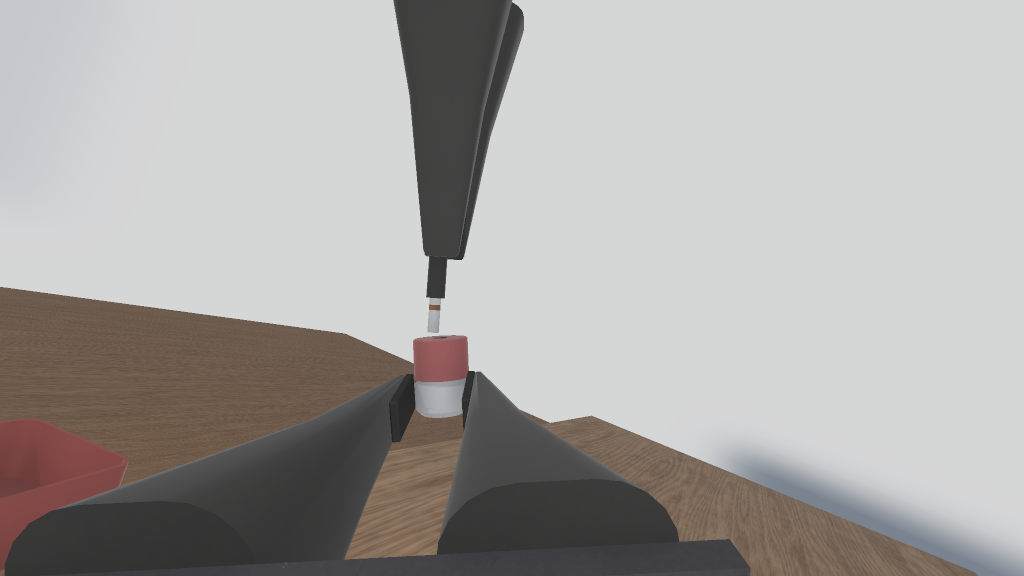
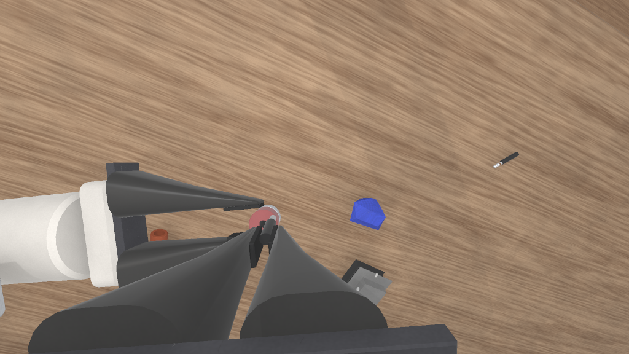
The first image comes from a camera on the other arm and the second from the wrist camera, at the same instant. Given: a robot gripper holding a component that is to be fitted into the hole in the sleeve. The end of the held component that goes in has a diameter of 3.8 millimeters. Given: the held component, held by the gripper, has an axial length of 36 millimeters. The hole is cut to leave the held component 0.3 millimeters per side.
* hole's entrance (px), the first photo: [440, 337]
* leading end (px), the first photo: [433, 332]
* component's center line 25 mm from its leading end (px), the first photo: [438, 258]
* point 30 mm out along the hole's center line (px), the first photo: [436, 245]
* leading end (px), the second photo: [272, 218]
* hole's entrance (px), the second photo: [263, 224]
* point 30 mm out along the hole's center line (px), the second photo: [254, 235]
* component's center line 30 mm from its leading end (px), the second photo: [267, 235]
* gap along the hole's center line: 1 mm
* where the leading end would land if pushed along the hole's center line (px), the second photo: [273, 217]
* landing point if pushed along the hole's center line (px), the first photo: [433, 336]
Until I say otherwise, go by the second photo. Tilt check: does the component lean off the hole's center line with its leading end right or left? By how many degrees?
left, 1°
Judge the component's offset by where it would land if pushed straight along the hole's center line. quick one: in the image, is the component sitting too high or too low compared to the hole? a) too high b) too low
a
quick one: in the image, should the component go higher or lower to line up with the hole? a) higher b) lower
b
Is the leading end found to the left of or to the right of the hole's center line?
right
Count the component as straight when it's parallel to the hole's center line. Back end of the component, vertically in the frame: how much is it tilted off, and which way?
6°, down
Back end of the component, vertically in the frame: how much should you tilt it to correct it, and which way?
6°, up
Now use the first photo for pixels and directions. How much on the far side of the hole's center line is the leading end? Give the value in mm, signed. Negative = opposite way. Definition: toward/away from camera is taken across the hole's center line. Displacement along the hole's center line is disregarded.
7
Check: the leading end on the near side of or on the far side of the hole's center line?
far side
